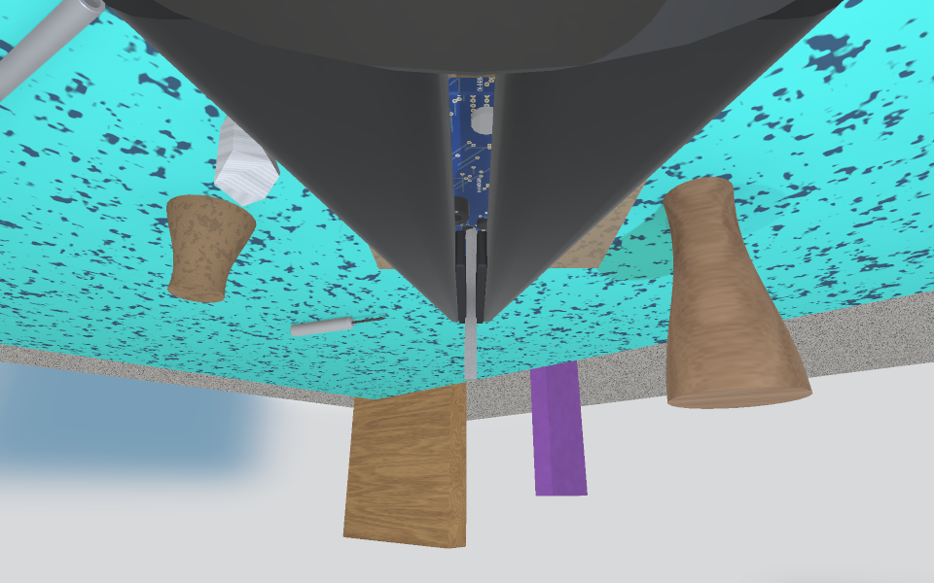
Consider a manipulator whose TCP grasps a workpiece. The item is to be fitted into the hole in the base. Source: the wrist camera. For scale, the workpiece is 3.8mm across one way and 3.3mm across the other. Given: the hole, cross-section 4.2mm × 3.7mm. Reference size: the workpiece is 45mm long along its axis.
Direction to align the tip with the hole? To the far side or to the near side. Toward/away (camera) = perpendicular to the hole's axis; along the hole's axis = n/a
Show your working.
Tip at (471, 231), hole at (456, 218)
Gap along the axis ≈ 6.6 mm
Pushed straight in, it lands at (471, 212)
Its miss has a component of 6.8 px to the near side
Scale that way ≈ 1.65 px/mm
Offset = 6.8 / 1.65 = 4.1 mm
Final answer: far side
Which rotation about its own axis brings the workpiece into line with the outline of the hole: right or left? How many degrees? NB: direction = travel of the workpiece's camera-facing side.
Unclear from this view: probably between 15° left and 22° right. A closer look or another angle would help.
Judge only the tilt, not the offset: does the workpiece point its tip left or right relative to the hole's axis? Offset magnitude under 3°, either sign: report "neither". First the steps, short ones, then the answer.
Tip at (471, 231)
30 mm back along its center line: (470, 325)
If it were straight, that would be at (471, 325)
The difference has a component of 0.8 px left
At about 3.54 px/mm, that's 0.8 / 3.54 = 0.2 mm
Its back end leans asin(0.2 / 30) = 0° that way
Final answer: neither
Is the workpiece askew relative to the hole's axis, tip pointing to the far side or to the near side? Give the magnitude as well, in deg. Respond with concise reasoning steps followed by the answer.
If it were straight, the workpiece would be seen about 61° from end-on
It's seen about 62° from end-on
Its back end leans 62 - 61 = 1° to the far side, so its tip points to the near side
Final answer: near side, 1°
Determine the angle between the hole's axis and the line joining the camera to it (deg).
60°
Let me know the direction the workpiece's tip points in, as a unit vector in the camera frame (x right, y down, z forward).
[0.01, -0.94, 0.34]
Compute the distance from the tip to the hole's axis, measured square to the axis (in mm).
6.3 mm
